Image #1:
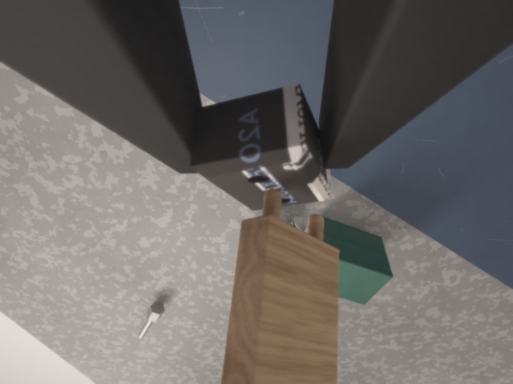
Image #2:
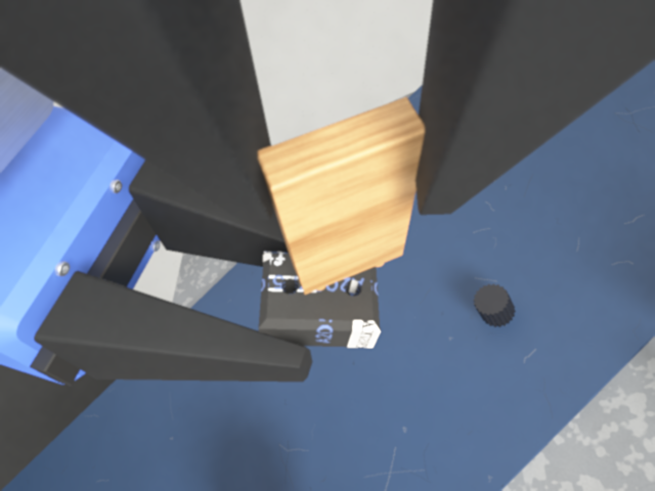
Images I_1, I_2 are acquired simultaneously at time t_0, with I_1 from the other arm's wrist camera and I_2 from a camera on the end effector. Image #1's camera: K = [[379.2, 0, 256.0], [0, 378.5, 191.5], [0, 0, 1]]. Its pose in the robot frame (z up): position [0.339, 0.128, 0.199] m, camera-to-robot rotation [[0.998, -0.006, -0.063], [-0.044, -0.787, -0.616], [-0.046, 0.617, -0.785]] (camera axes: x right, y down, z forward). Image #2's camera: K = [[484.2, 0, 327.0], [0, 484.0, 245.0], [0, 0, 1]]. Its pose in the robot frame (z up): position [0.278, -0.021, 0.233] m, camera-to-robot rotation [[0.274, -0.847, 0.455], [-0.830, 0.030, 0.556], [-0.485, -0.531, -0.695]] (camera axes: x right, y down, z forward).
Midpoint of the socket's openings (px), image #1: (271, 191)
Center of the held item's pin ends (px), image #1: (296, 204)
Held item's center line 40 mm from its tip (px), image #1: (285, 360)
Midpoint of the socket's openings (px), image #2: (321, 287)
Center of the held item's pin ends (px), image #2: (348, 272)
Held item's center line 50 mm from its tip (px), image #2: (344, 193)
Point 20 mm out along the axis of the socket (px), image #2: (326, 256)
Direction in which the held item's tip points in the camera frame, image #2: [0.06, 0.41, 0.91]
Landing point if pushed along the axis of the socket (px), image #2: (347, 275)
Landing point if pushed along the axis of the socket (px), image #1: (295, 197)
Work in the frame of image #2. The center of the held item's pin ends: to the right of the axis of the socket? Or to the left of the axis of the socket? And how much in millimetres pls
Right, 7.5 mm
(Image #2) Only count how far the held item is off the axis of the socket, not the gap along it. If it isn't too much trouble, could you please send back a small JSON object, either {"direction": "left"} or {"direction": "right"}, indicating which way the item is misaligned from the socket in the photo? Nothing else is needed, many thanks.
{"direction": "right"}
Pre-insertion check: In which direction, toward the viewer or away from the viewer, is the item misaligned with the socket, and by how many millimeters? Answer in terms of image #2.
Away from the viewer, 6.0 mm
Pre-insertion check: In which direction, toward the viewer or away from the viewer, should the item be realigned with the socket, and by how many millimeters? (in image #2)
Toward the viewer, 6.0 mm
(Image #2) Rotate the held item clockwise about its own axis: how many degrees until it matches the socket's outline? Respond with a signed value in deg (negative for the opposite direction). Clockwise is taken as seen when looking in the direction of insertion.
21.9
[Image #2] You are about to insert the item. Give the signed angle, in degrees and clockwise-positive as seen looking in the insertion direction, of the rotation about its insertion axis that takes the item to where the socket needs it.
+21.9°
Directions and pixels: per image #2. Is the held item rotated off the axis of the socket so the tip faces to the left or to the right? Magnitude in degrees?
Right, 6.5°
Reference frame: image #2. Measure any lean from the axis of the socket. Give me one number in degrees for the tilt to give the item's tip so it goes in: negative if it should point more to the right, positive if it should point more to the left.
+6.5°
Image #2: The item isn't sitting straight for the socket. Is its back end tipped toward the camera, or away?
Toward
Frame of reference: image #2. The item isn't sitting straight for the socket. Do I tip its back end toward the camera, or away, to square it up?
Away
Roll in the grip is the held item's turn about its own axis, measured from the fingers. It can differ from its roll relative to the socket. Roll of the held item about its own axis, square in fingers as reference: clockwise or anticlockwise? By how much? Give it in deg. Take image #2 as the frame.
Anticlockwise, 21.9°
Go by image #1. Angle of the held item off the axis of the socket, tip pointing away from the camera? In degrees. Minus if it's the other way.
6.1
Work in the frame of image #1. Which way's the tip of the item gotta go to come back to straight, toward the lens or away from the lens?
Toward
